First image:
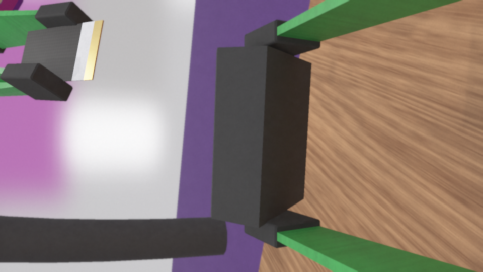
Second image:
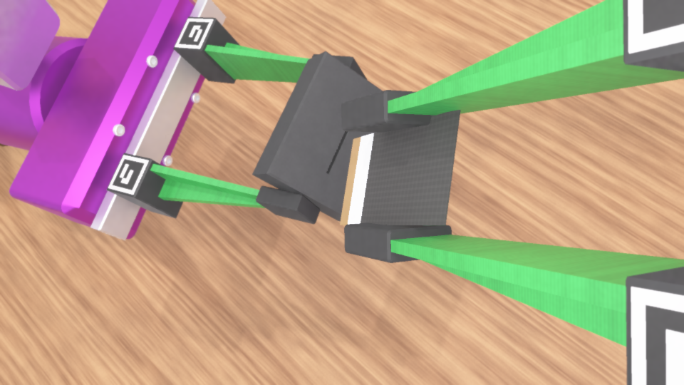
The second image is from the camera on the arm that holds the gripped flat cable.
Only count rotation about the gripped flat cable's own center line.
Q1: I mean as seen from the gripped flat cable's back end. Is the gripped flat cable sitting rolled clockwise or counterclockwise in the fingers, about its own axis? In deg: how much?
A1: clockwise, 14°

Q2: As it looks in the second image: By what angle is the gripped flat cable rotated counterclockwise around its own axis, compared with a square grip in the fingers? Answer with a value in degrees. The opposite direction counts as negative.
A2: -14

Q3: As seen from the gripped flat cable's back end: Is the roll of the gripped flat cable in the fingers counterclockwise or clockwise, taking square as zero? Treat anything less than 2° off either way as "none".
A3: clockwise
